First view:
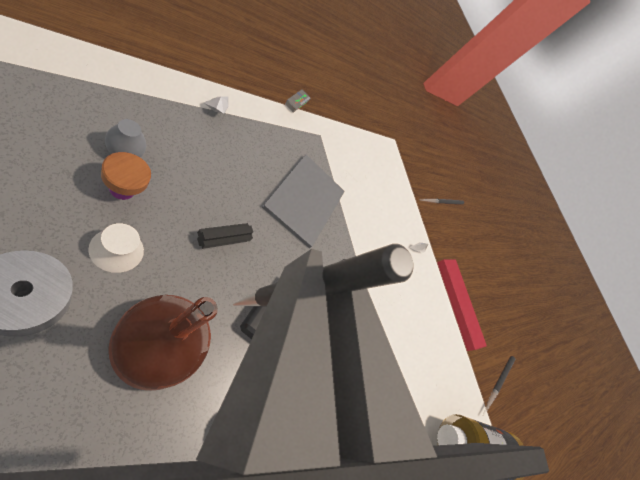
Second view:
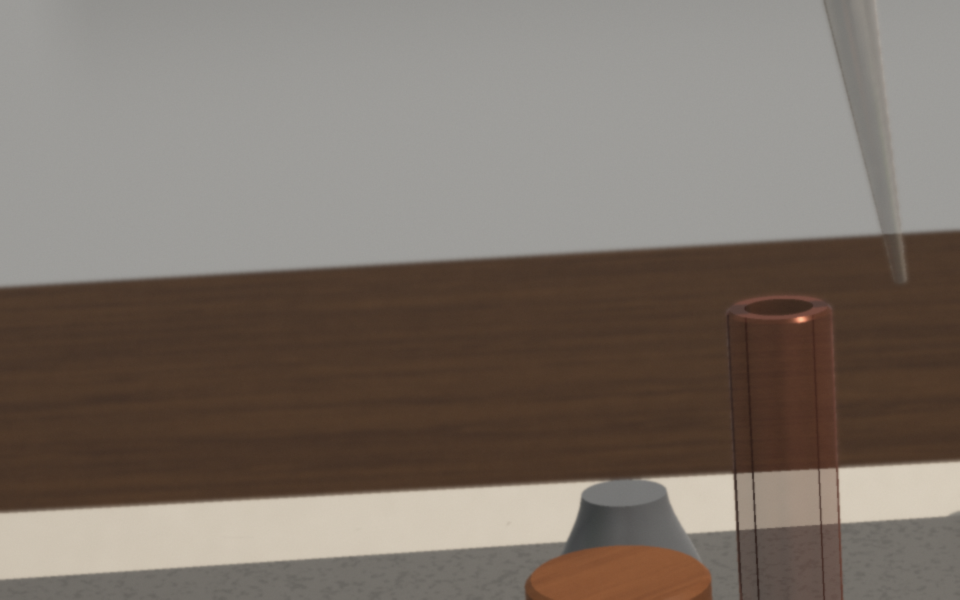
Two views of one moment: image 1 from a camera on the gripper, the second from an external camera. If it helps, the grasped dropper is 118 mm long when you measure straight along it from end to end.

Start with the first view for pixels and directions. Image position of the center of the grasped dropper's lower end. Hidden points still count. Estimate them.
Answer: (234, 304)
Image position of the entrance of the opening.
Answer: (206, 308)
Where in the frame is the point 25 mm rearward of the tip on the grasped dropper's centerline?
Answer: (249, 300)
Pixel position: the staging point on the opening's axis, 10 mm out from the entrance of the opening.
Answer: (213, 303)
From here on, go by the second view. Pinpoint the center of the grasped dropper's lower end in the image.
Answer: (900, 281)
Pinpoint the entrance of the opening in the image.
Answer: (778, 307)
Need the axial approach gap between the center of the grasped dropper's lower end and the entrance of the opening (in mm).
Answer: 1.9
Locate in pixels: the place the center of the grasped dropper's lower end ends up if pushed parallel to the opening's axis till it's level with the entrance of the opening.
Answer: (901, 299)
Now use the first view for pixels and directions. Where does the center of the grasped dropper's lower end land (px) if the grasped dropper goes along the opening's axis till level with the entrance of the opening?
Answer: (232, 305)
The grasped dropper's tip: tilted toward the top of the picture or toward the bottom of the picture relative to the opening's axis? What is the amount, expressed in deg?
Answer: 11.5° up
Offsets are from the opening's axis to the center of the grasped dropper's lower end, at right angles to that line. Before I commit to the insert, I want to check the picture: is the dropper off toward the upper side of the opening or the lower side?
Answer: It's off toward the upper side in the picture.
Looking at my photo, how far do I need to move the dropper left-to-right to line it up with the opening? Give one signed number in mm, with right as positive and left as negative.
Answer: -12.2 mm
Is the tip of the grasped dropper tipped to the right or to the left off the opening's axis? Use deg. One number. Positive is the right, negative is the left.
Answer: 6.2
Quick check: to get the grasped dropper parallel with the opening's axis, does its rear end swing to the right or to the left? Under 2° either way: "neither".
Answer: Right
